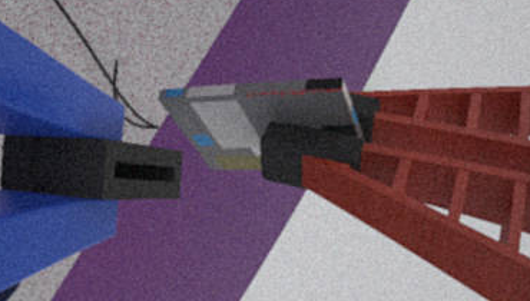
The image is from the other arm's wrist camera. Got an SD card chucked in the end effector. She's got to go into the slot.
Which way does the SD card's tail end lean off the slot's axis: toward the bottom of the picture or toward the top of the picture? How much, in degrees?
Up, 4 degrees
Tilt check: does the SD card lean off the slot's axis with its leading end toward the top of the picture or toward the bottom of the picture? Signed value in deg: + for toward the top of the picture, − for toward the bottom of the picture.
-4
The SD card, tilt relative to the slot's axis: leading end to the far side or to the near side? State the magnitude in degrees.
Far side, 5 degrees
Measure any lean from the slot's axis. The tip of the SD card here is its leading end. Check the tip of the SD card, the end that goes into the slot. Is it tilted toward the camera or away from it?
Away from it
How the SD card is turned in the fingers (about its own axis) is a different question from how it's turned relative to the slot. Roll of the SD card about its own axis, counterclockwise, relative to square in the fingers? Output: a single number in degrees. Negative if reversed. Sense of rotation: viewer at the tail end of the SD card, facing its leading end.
21
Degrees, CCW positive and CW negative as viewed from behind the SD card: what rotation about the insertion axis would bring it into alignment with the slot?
28°
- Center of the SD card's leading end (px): x=187, y=132
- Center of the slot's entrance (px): x=147, y=172
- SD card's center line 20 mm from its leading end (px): x=290, y=129
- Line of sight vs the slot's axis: 63 degrees
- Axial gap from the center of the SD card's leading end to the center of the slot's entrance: 0.0077 m
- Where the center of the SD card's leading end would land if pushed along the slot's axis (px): x=150, y=131
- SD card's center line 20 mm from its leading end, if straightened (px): x=292, y=137
